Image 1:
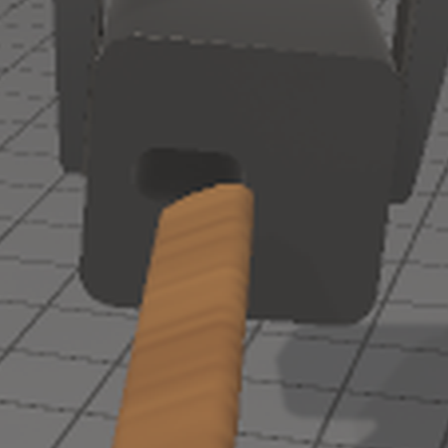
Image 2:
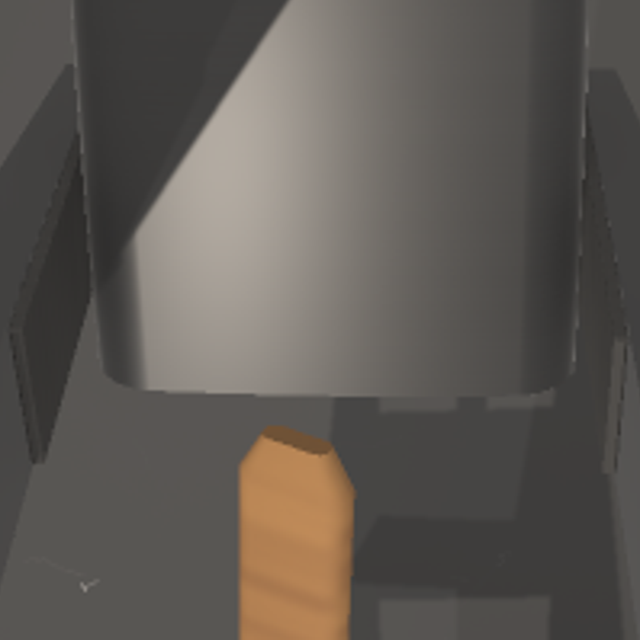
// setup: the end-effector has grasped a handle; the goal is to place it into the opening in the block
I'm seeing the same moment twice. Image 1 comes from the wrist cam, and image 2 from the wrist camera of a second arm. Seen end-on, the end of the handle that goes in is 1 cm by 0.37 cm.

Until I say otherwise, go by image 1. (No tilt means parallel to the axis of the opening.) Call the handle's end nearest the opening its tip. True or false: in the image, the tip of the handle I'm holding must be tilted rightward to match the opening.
False

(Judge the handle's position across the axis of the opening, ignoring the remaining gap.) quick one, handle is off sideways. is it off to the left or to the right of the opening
to the right

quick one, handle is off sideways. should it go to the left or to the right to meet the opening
to the left

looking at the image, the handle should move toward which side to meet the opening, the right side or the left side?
the left side

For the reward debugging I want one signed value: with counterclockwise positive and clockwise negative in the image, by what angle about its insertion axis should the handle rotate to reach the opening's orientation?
-26°

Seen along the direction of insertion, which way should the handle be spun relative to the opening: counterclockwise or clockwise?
It should be spun clockwise.

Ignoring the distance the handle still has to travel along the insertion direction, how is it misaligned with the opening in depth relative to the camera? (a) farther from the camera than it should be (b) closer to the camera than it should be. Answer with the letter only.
b

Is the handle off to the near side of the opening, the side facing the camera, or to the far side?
near
